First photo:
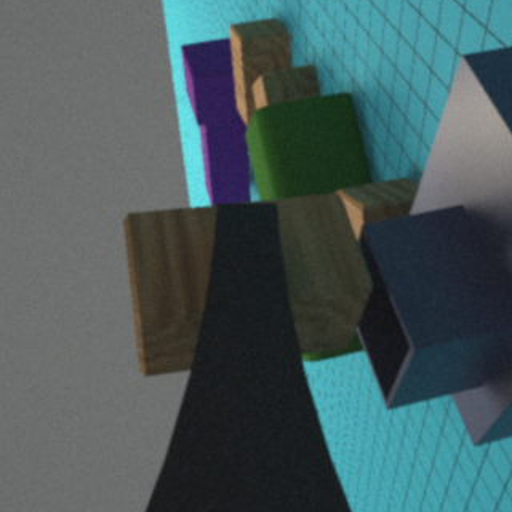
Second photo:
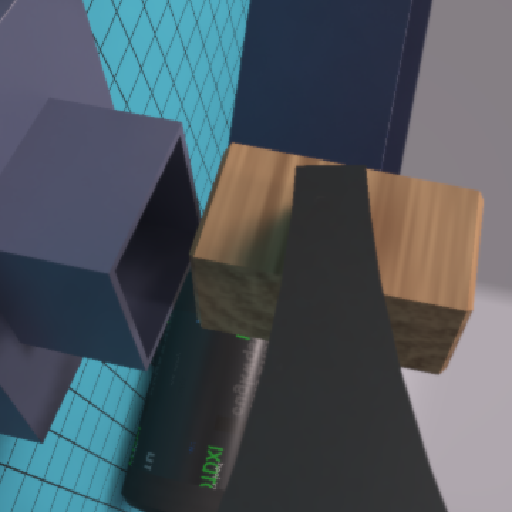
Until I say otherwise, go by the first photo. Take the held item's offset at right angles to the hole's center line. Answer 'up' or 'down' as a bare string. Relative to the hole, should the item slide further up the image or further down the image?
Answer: down

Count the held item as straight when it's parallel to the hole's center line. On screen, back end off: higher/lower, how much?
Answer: Higher, 5°

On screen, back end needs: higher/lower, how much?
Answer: Lower, 5°

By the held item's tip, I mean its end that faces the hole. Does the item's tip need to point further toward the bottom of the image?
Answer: No

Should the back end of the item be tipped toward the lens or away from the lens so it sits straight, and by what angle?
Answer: Away from the lens, 2°

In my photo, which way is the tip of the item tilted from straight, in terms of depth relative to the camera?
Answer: Away from the camera

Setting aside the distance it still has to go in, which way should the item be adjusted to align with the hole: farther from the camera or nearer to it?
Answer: Farther

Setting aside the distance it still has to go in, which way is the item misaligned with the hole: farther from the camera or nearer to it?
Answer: Nearer
